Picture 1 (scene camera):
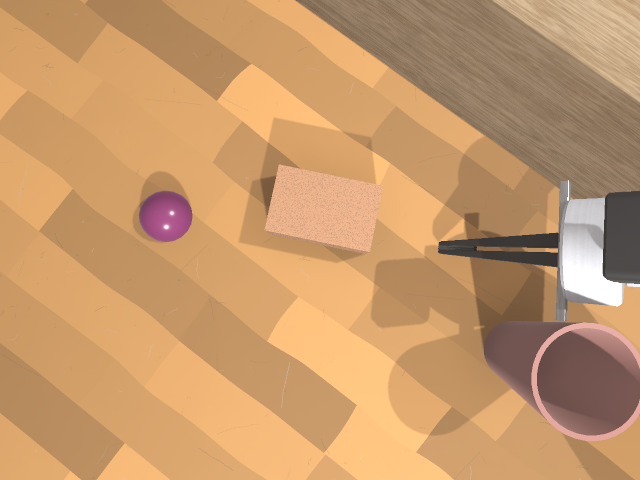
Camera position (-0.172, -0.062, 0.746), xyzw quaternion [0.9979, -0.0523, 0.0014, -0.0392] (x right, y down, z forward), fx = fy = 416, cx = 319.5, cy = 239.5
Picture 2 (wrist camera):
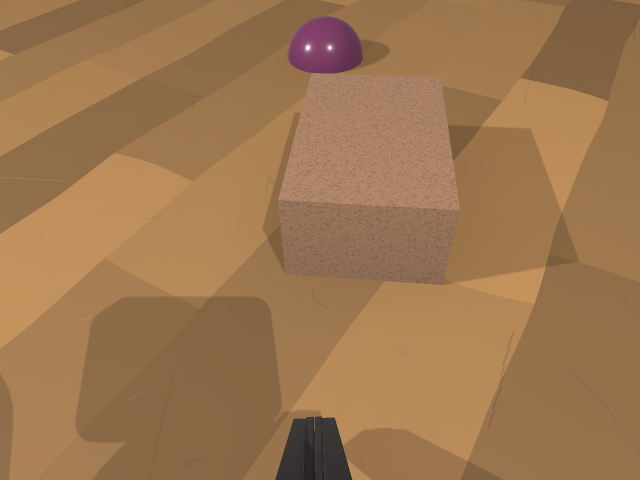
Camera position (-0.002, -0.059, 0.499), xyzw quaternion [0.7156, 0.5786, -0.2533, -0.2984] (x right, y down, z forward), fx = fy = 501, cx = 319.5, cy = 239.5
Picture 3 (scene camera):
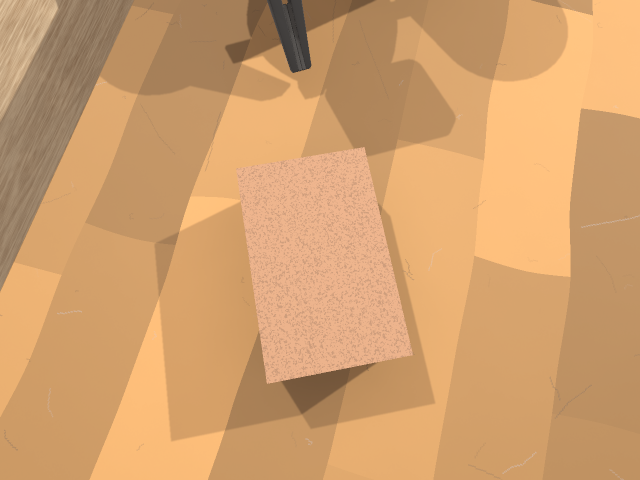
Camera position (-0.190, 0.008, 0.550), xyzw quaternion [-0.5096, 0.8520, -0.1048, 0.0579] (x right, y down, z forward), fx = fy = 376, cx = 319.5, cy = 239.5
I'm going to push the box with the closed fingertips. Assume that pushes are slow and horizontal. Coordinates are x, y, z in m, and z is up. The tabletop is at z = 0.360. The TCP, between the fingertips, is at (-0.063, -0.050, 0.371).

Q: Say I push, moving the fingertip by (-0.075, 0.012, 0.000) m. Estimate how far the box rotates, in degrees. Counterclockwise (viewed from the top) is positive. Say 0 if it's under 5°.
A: -6

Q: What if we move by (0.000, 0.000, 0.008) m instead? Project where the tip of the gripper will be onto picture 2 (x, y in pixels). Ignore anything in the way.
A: (313, 414)

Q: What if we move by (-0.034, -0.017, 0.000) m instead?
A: (238, 337)
